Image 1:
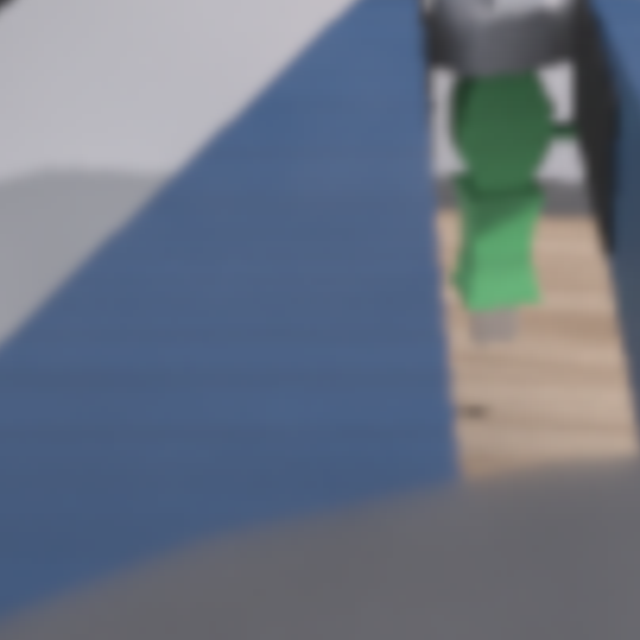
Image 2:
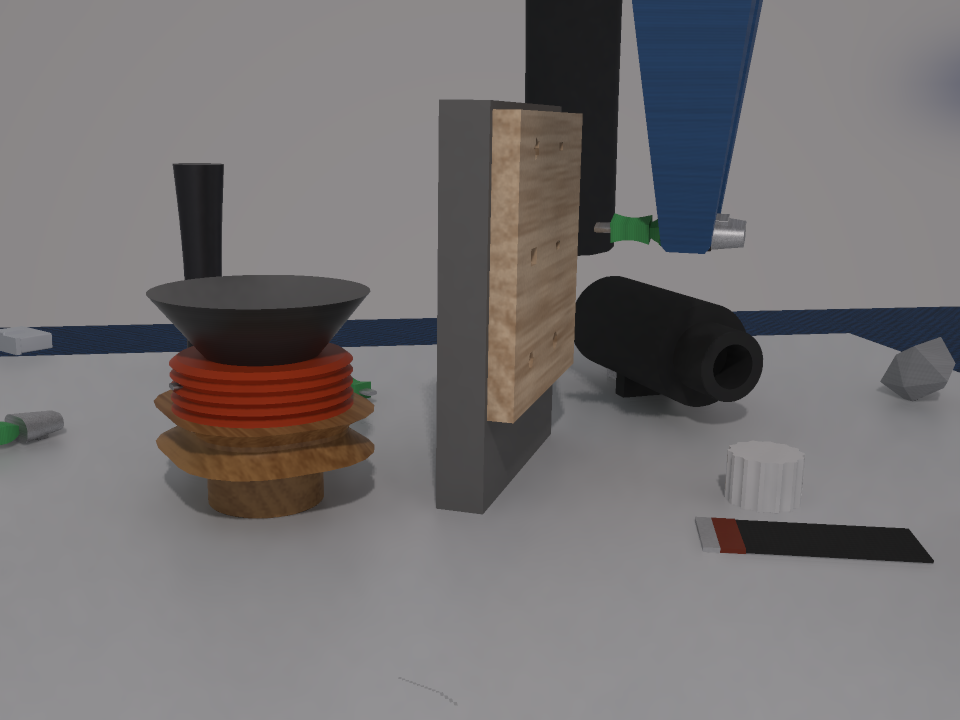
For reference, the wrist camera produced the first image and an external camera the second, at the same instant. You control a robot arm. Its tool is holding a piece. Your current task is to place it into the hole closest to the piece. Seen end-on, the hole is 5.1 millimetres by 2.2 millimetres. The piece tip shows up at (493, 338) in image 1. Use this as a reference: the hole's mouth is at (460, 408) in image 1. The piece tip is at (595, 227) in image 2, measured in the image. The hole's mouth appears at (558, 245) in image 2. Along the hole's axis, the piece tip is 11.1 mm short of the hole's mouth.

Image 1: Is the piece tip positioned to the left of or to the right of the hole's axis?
Right
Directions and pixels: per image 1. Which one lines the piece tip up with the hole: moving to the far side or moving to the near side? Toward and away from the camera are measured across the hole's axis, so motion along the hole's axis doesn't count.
Far side
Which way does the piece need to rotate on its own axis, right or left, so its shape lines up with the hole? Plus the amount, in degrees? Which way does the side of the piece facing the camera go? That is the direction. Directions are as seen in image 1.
Can't tell exactly from this view: somewhere between 31° left and 0°. I'd look again from closer, or from another side.
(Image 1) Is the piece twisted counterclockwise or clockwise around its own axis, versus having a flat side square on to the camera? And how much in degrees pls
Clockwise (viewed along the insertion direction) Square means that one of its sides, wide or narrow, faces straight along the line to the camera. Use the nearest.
Can't tell exactly from this view: probably between 8° clockwise and 48° counterclockwise. I'd look again from closer, or from another side.
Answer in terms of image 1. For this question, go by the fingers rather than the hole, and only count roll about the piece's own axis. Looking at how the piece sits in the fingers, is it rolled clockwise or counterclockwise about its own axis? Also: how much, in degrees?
Can't tell exactly from this view: somewhere between 7° counterclockwise and 38° counterclockwise. A closer look or another angle would help.
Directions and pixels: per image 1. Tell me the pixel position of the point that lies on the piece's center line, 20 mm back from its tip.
(499, 131)
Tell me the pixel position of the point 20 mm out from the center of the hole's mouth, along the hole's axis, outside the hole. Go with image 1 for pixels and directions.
(464, 216)
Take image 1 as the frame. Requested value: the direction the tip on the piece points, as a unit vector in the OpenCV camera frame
[0.00, 0.92, 0.40]
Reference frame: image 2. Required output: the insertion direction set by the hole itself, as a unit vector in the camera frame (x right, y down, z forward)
[-0.96, -0.08, 0.28]
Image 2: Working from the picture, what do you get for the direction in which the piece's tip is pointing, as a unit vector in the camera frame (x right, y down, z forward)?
[-0.96, -0.08, 0.28]
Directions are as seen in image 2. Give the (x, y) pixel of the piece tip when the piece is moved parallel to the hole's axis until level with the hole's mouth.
(556, 225)
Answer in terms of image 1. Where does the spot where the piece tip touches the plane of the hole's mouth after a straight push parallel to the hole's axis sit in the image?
(490, 445)
